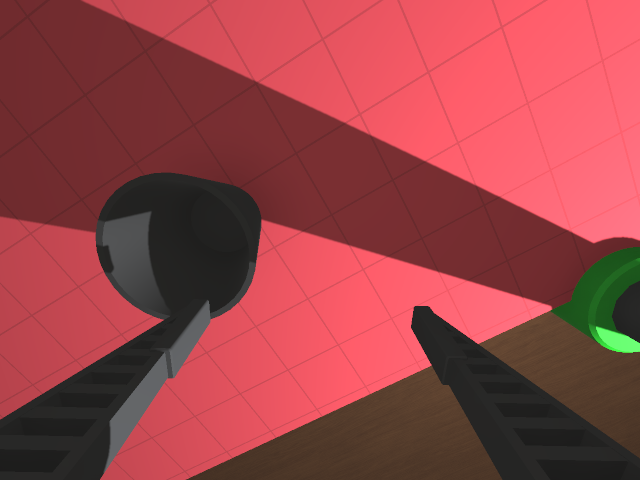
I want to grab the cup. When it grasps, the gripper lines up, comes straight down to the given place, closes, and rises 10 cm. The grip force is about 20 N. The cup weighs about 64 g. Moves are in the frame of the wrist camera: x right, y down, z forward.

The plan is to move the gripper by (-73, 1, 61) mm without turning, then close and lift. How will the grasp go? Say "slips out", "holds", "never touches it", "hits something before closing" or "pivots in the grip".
slips out

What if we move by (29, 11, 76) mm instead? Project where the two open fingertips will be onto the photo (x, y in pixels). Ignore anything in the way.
(289, 300) and (417, 304)

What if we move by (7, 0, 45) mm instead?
(249, 293) and (400, 297)

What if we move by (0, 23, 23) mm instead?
(226, 342) and (398, 347)

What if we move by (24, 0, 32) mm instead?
(273, 297) and (435, 302)
